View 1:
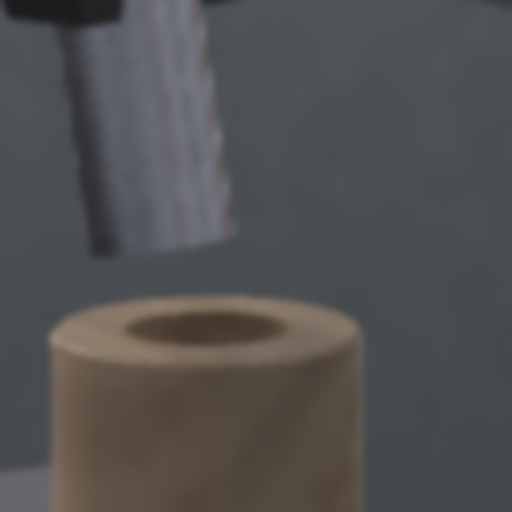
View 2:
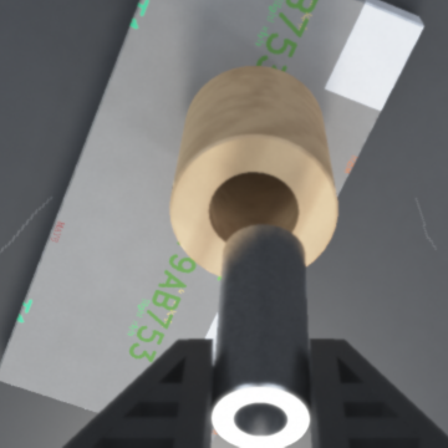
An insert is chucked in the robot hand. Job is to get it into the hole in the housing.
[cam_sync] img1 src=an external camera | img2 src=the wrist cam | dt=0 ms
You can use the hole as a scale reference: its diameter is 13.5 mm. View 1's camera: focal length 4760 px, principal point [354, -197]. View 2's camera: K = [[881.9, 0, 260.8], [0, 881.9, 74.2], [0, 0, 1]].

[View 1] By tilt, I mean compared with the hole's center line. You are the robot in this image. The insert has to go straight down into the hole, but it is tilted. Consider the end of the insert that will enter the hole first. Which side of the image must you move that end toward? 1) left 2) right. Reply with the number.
1
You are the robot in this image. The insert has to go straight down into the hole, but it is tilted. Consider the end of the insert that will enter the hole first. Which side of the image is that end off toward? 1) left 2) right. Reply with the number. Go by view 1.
2
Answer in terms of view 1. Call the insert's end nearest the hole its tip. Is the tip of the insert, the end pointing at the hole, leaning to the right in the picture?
Yes
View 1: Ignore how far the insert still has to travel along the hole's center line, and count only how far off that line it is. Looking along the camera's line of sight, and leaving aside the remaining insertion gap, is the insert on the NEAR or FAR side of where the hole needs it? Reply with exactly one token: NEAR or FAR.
FAR
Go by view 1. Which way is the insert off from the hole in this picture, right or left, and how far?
Left, 3.6 mm
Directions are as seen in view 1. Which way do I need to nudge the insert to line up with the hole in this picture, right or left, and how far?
Right, 3.6 mm
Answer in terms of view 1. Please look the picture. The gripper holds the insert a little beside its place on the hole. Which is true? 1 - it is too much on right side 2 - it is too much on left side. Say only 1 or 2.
2
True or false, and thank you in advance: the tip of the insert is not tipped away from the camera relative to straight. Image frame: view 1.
True
